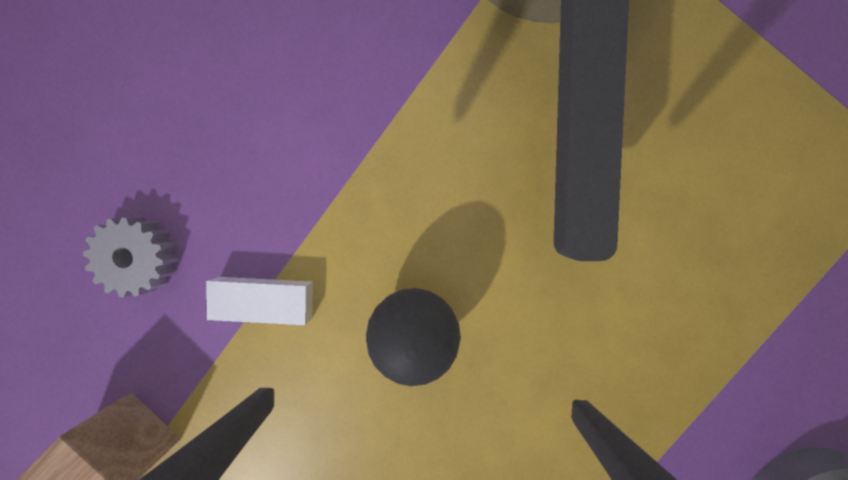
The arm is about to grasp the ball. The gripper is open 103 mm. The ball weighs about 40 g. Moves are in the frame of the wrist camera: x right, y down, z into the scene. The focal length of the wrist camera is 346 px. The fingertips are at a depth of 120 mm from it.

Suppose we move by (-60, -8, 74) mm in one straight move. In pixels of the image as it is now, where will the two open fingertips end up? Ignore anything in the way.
(225, 323) and (408, 330)

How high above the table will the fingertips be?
17 mm

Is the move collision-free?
No.
